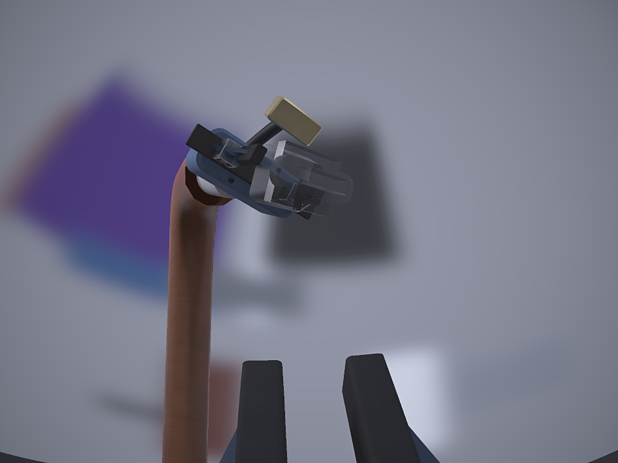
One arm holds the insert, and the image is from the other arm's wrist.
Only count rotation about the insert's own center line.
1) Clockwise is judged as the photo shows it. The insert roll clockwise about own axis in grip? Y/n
No
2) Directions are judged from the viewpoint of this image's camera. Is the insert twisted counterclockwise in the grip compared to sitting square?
Yes
